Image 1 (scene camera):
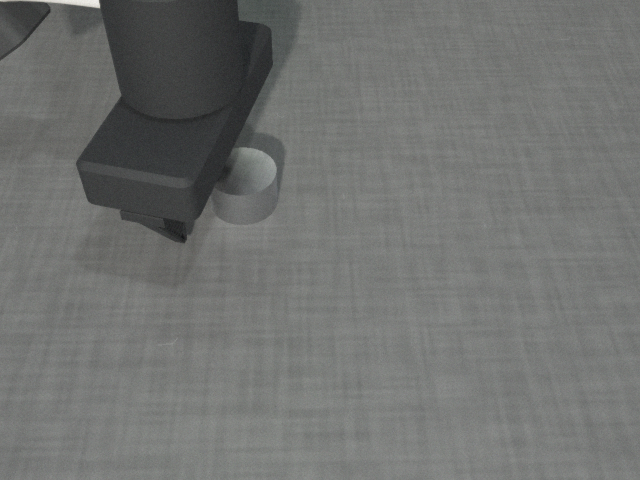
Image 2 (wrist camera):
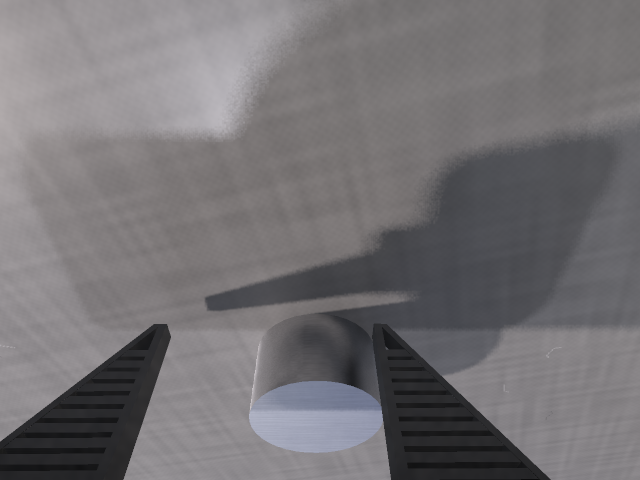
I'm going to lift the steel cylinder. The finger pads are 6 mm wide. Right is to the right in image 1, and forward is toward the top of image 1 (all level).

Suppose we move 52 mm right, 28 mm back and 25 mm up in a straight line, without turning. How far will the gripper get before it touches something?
About 6 mm
